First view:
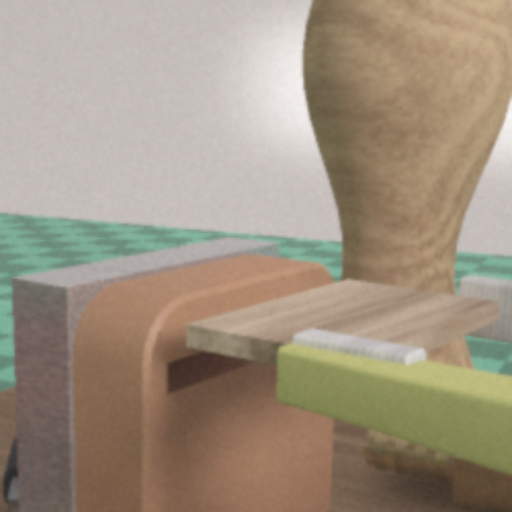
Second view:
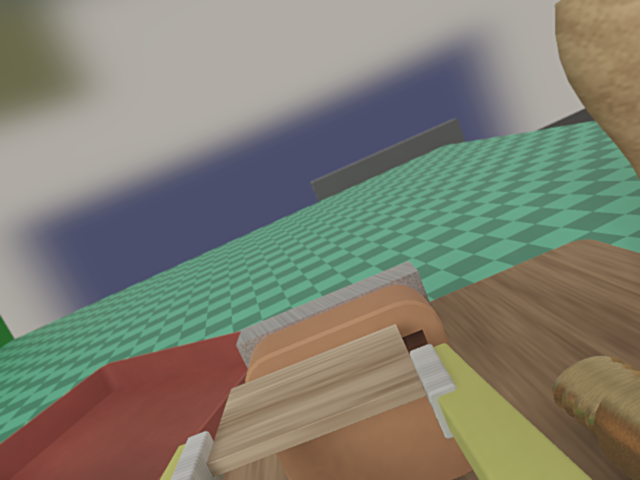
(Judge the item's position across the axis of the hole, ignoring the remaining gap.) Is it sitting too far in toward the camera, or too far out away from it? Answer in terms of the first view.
Too far in toward the camera

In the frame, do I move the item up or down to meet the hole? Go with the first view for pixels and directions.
down

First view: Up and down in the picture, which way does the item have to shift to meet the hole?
Down
